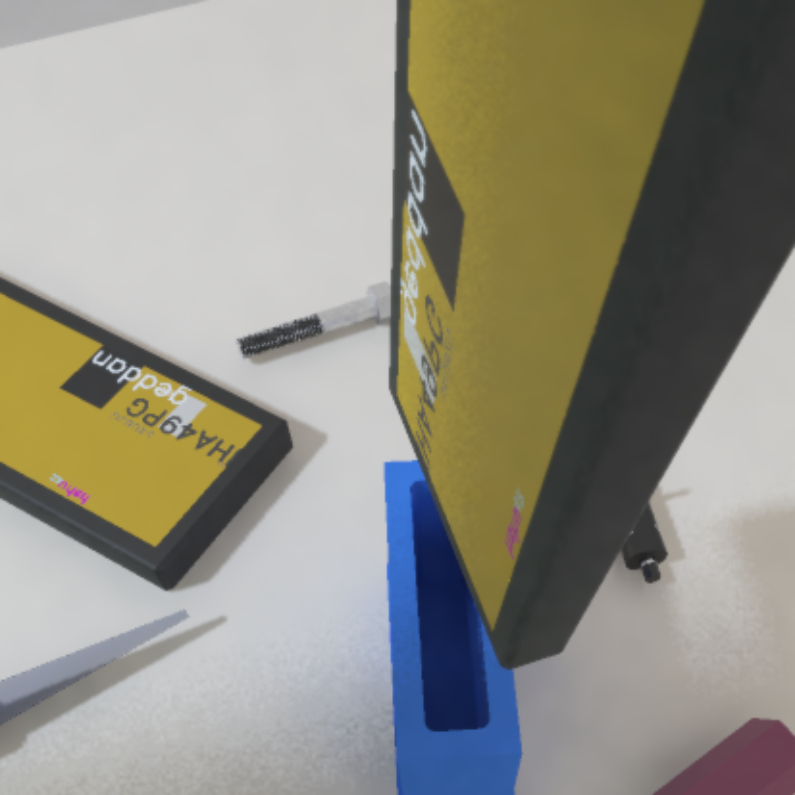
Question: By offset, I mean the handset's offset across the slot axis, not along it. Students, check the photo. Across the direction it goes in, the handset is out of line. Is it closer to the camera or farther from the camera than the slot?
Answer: Closer
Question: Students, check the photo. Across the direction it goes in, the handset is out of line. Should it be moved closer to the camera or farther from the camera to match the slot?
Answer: Farther
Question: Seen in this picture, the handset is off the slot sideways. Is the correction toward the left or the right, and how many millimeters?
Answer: Toward the left, 4 mm
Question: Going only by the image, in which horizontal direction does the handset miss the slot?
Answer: Rightward
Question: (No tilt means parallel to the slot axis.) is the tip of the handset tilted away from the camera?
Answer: yes
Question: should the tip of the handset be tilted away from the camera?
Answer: no
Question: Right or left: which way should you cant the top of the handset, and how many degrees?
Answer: Left, 5 degrees
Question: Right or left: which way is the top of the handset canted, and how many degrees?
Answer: Right, 5 degrees
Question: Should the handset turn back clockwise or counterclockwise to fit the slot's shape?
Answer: clockwise
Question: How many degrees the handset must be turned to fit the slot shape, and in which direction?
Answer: 16° clockwise
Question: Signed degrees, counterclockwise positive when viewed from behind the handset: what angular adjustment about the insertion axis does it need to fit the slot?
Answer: -16
